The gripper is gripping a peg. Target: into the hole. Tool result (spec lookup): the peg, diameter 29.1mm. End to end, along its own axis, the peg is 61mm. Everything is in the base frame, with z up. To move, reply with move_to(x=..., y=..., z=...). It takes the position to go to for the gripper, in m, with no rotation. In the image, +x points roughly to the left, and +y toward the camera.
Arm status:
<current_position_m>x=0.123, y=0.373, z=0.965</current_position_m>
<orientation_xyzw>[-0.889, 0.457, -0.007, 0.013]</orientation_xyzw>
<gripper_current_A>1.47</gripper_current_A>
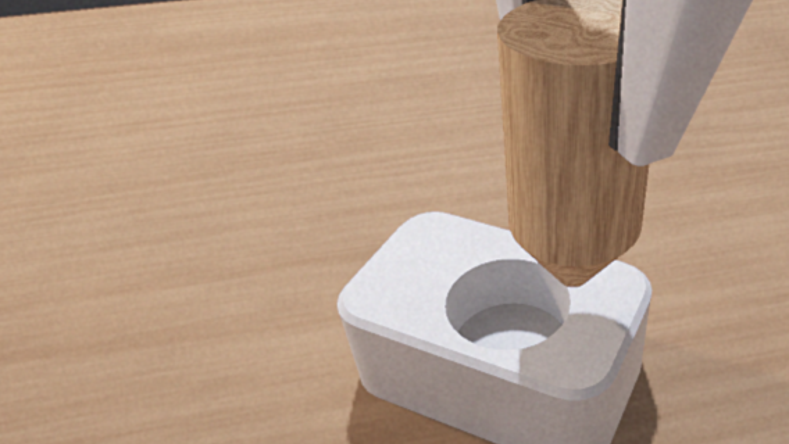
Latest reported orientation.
[-0.889, 0.457, -0.007, 0.013]

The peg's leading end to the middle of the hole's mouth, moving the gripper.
move_to(x=0.139, y=0.373, z=0.956)
